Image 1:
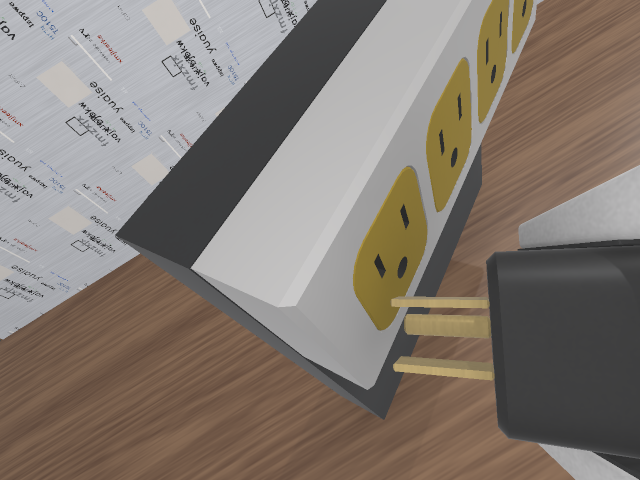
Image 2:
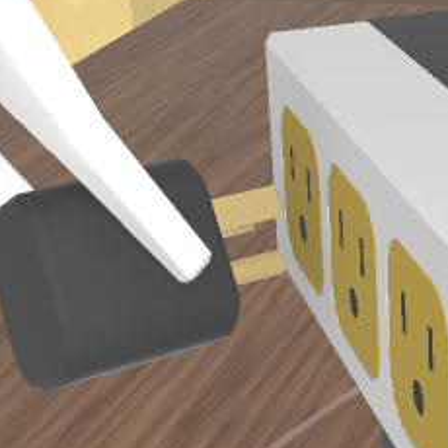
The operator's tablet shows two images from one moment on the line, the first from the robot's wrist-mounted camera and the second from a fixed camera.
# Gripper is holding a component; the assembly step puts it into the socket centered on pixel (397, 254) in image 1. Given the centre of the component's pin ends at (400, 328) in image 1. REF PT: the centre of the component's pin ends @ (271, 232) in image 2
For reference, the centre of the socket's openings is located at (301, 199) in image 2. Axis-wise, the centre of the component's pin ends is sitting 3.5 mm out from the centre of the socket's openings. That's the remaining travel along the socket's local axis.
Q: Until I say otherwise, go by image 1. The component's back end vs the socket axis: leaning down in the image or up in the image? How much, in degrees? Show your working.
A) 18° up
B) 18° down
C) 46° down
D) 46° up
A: Tip at (400, 328)
30 mm back along its center line: (561, 334)
If it were straight, that would be at (558, 390)
The difference has a component of 52.6 px up in the image
At about 5.56 px/mm, that's 52.6 / 5.56 = 9.5 mm
Its back end leans asin(9.5 / 30) = 18° that way, so its tip points down in the image
Final answer: A
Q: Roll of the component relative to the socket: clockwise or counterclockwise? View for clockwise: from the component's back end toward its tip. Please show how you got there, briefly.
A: Across its tip, its midline runs from (398, 295) to (401, 360)
Matched to the socket, that would run from (402, 298) to (397, 360)
So it's rolled about 30° counterclockwise
Final answer: counterclockwise
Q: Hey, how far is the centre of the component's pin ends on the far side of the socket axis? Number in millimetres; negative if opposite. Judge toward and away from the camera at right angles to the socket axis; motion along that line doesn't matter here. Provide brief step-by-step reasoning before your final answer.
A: Image 1: tip at (400, 328), socket at (397, 254)
Image 2: tip at (271, 232), socket at (301, 199)
Let g be the gap along the axis, d the offset away from image 1's camera, and s the offset downward in image 1
s ≈ 15.2 mm
In image 1 it looks 4.8 mm out along the axis: 0.94 g + 0.35 d - 0.04 s = 4.8
In image 2 it looks 5.7 mm across the axis (down is positive): 1.0 d - 0.01 s = 5.7
Solving: g = 3.6 mm, d = 5.9 mm
Final answer: 5.9
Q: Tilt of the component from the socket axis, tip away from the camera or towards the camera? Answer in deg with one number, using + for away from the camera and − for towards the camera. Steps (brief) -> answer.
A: If it were straight, the component would be seen about 73° from end-on
It's seen about 78° from end-on
Its back end leans 78 - 73 = 5° away from the camera, so its tip points towards the camera
Final answer: -5
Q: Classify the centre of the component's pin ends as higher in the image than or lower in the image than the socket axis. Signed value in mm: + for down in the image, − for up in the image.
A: 15.2
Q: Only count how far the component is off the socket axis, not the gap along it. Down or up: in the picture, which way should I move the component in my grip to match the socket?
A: up
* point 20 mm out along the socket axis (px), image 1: (497, 281)
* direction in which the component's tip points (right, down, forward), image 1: [-0.91, 0.06, 0.42]
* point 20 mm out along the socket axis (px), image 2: (197, 213)
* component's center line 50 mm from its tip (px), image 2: (40, 292)
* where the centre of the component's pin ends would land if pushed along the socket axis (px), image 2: (289, 230)
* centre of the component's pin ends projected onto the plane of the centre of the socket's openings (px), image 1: (385, 322)
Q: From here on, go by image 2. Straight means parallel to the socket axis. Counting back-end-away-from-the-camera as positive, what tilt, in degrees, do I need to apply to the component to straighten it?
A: 18 degrees
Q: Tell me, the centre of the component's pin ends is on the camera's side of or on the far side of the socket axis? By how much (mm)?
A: far side, 15.3 mm
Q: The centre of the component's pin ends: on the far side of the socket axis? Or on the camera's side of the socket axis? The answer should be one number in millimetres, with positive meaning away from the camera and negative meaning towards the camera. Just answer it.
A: 15.3
